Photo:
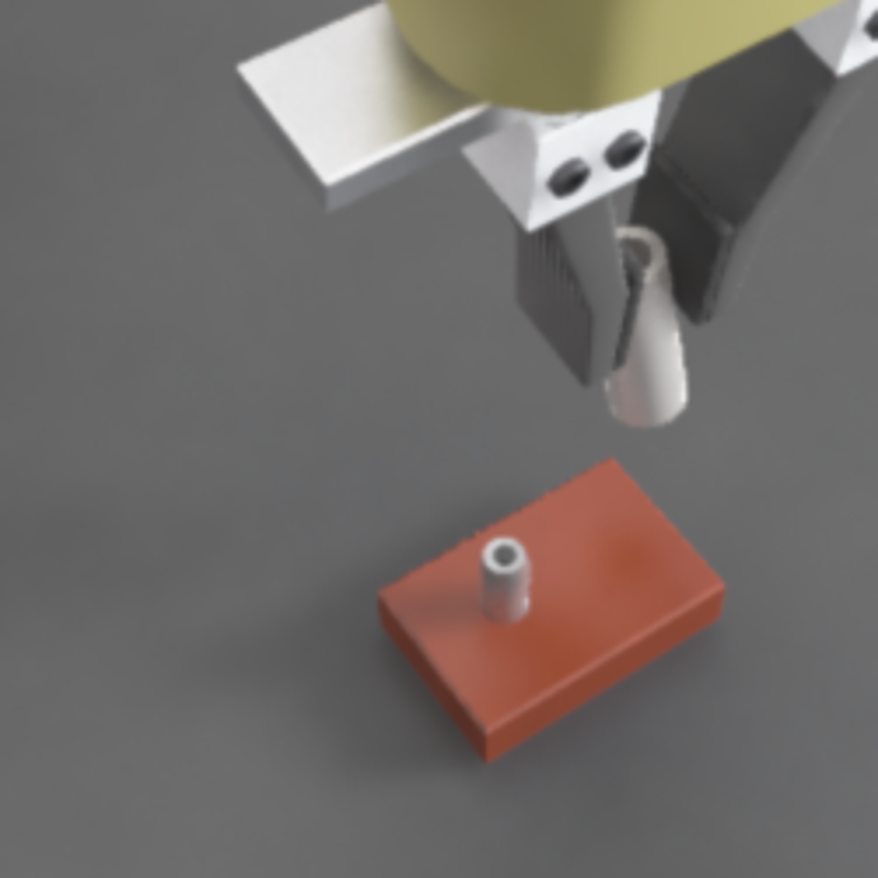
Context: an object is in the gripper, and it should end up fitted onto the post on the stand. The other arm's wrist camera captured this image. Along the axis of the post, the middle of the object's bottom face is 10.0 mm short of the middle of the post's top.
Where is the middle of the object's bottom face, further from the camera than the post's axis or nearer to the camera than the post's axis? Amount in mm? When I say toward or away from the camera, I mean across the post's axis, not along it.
Further, 26 mm

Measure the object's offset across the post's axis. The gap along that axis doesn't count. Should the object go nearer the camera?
Yes

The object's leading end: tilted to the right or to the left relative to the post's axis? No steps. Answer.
Right

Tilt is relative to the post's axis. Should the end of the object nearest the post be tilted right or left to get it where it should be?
left

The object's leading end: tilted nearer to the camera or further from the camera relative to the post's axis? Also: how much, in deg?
Nearer, 2 deg
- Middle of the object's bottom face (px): (647, 397)
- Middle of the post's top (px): (504, 555)
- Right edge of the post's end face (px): (524, 557)
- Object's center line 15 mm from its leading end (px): (637, 337)
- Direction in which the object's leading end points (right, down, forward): [0.19, 0.61, 0.77]
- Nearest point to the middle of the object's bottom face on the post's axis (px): (505, 521)
